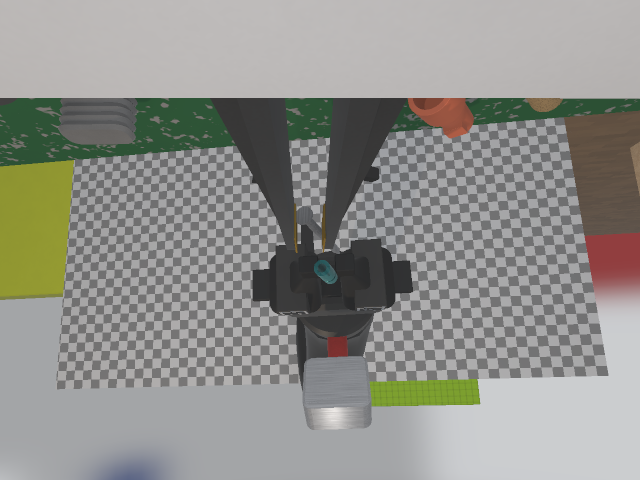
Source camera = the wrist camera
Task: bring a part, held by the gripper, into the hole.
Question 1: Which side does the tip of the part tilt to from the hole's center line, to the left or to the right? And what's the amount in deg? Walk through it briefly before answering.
Tip at [339, 253]
30 mm back along its center line: [312, 224]
If it were straight, that would be at [327, 235]
The difference has a component of 15.9 px to the left
At about 2.49 px/mm, that's 15.9 / 2.49 = 6.4 mm
Its back end leans asin(6.4 / 30) = 12° that way, so its tip points to the right
Final answer: right, 12 degrees
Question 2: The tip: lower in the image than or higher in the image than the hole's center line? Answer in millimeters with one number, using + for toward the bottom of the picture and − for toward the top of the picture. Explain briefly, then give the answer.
Tip at [339, 253], hole at [321, 268]
Gap along the axis ≈ 0.9 mm
Pushed straight in, it lands at [339, 254]
Its miss has a component of 13.0 px toward the top of the picture
Scale that way ≈ 2.12 px/mm
Offset = 13.0 / 2.12 = 6.1 mm
Final answer: -6.1
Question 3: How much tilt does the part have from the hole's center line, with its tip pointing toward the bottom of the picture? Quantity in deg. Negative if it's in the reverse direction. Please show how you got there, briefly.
Tip at [339, 253]
30 mm back along its center line: [312, 224]
If it were straight, that would be at [327, 235]
The difference has a component of 12.7 px toward the top of the picture
At about 2.42 px/mm, that's 12.7 / 2.42 = 5.2 mm
Its back end leans asin(5.2 / 30) = 10° that way, so its tip points toward the bottom of the picture
Final answer: 10
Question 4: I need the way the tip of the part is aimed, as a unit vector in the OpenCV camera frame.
[0.41, 0.42, 0.81]
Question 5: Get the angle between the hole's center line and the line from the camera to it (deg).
16 degrees
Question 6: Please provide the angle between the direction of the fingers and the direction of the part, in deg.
27 degrees
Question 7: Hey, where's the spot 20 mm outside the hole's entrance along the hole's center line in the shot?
[312, 258]
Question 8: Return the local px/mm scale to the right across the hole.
2.1
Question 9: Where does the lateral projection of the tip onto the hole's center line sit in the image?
[321, 267]
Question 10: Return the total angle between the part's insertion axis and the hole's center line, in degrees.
16 degrees
